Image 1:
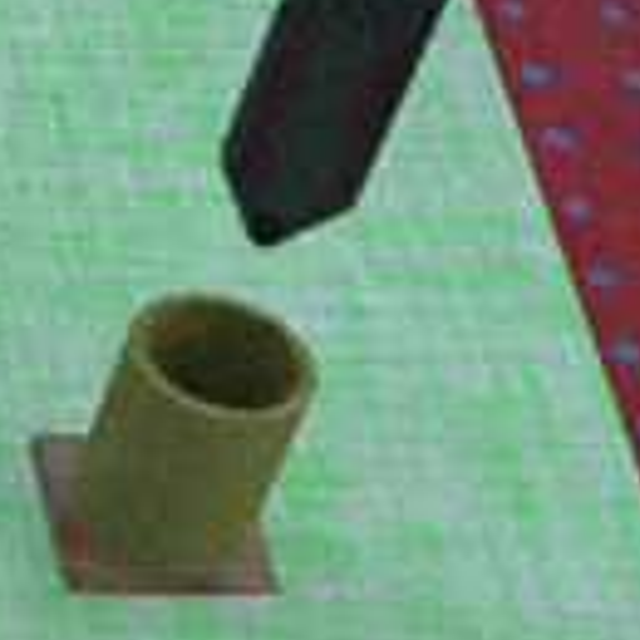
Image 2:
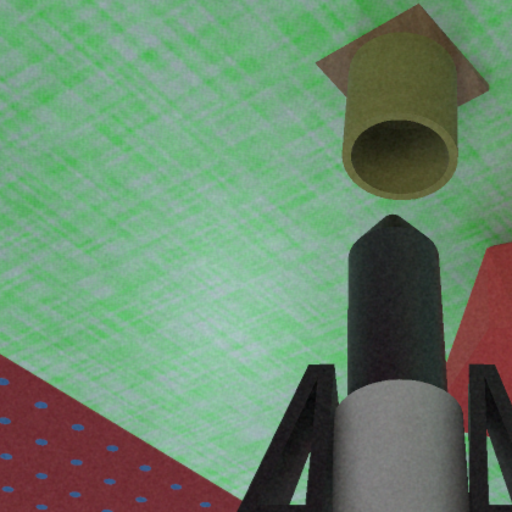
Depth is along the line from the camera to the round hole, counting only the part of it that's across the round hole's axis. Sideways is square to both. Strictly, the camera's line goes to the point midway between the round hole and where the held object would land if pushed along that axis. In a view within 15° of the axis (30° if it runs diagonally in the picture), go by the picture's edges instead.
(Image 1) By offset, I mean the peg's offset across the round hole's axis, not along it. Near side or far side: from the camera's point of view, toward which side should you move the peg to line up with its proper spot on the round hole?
Near side

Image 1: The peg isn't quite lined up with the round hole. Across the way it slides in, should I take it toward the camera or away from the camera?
toward

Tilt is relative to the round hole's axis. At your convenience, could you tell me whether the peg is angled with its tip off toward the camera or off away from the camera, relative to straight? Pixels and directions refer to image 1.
Away

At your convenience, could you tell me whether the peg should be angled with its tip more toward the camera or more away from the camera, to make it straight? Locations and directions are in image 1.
Toward

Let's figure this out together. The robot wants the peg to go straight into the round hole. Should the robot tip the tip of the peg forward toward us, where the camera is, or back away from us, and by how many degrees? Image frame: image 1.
Forward toward us, 3 degrees.

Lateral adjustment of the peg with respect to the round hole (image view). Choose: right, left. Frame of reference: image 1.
Right
